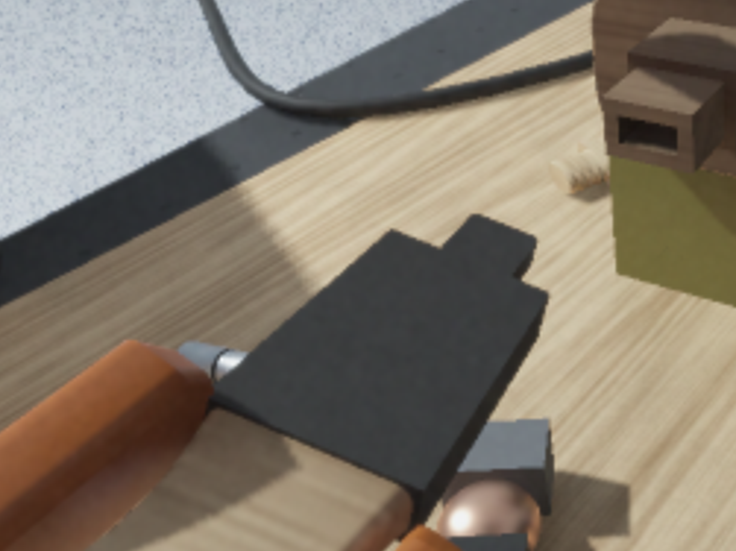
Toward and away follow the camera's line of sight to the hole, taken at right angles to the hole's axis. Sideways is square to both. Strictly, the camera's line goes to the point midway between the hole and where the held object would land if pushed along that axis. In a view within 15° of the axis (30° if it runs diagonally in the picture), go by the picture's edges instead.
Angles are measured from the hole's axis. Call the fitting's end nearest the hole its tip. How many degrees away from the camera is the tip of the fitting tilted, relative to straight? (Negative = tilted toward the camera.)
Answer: 11°
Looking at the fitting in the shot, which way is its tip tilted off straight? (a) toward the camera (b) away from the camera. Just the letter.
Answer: b
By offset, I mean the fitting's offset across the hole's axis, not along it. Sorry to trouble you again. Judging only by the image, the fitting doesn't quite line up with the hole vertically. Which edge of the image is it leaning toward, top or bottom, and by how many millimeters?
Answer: Top, 3.3 mm
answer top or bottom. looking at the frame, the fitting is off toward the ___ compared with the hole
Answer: top
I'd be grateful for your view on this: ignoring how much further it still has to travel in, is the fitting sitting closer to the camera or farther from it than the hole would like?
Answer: farther
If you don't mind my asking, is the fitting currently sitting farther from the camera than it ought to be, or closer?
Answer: farther
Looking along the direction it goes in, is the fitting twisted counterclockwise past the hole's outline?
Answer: No.
